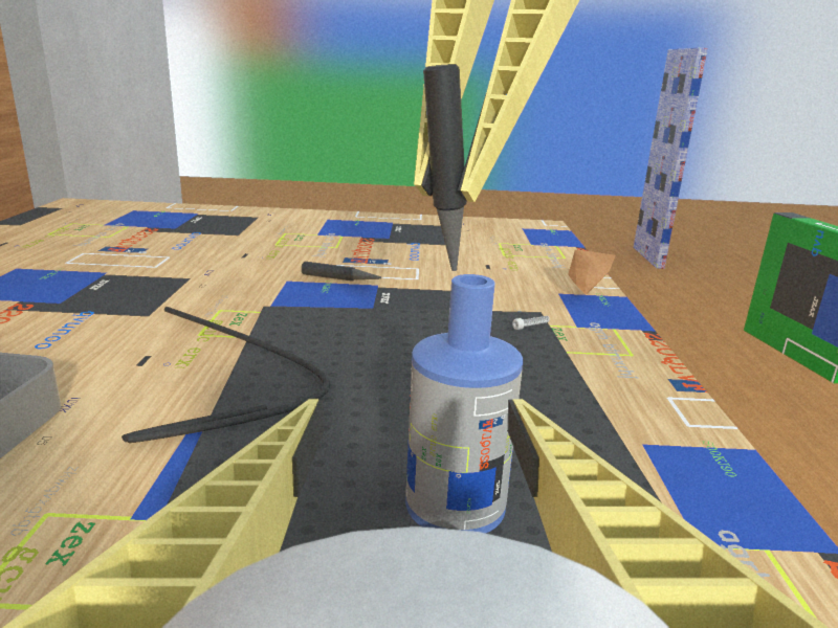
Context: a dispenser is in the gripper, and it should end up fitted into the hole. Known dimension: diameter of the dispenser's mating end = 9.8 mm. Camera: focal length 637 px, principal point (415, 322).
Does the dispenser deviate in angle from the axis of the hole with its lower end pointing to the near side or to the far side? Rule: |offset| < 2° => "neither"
Far side
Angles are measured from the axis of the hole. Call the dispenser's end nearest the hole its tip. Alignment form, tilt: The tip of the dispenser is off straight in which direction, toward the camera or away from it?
The tip is off straight by 3° away from the camera.
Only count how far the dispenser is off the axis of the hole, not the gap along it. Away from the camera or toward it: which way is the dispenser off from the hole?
away
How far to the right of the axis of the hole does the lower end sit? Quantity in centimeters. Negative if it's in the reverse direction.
-0.7
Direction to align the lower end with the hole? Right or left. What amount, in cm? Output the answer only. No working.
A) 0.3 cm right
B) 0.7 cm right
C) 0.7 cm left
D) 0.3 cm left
B
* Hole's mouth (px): (473, 280)
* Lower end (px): (454, 270)
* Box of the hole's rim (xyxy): [459, 276, 487, 285]
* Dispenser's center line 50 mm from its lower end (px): (445, 129)
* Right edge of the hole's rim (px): (487, 281)
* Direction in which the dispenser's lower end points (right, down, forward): [0.09, 0.91, 0.41]
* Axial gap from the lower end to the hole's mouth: 0.2 cm
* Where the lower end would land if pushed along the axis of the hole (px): (453, 276)
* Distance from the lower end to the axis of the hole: 0.8 cm
